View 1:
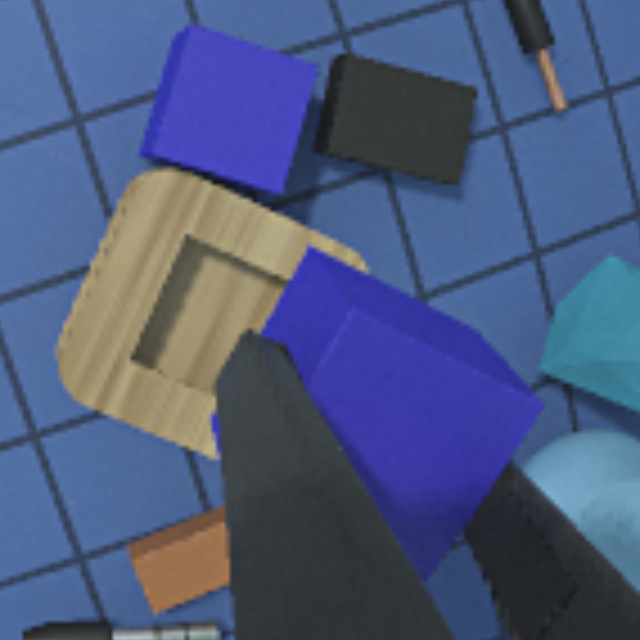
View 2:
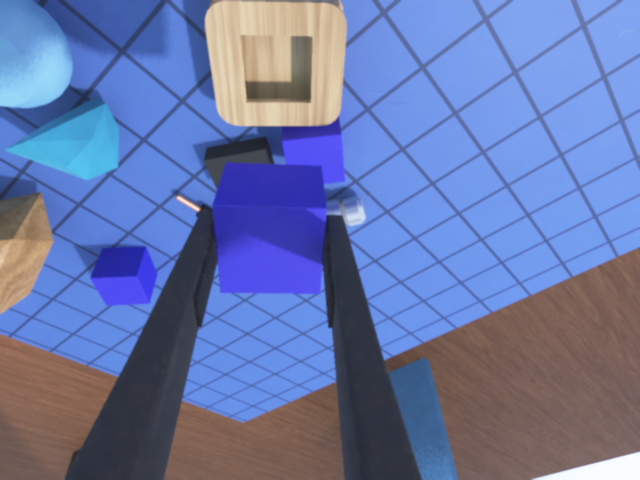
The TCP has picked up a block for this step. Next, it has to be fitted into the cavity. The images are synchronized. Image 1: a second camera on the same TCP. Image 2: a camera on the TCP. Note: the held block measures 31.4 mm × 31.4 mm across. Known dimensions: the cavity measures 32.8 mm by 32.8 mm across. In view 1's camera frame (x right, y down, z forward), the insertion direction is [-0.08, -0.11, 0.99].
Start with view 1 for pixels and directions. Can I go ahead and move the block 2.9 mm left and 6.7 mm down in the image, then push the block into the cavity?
No. Swing the block's back end 4.3 degrees right and 10.9 degrees up in the image, pivoting on its leading end. Then make that move, and guide it straight in.
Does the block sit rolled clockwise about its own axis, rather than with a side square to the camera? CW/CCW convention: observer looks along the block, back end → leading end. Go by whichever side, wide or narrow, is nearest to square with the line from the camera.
No
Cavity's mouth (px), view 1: (219, 324)
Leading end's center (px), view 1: (345, 374)
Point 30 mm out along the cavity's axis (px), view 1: (245, 347)
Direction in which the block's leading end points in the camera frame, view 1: [0.00, -0.30, 0.95]
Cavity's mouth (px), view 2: (277, 70)
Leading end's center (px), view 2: (274, 205)
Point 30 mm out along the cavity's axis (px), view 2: (276, 101)
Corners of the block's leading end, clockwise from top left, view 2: (225, 162), (321, 165), (316, 243), (231, 241)
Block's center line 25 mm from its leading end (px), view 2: (270, 245)
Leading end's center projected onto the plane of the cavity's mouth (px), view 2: (278, 85)
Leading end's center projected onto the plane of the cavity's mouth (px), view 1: (231, 297)
